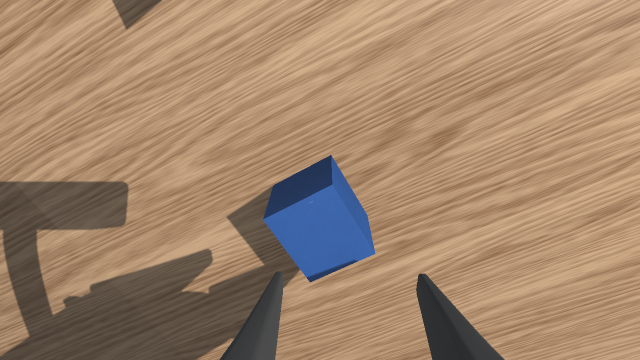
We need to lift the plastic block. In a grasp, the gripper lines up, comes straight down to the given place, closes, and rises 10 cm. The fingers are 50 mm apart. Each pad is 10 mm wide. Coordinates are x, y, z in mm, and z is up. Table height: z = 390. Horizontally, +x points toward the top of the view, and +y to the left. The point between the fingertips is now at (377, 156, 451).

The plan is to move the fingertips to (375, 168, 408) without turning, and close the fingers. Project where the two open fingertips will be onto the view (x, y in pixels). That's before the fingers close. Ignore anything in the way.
(269, 221) and (373, 222)

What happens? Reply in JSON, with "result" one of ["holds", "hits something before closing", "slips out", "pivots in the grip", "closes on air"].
{"result": "holds"}

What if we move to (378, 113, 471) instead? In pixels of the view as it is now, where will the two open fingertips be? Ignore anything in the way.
(410, 320) and (567, 322)

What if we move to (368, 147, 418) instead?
(310, 247) and (417, 248)

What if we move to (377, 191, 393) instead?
(228, 203) and (323, 204)

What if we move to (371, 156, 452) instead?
(283, 293) and (416, 295)
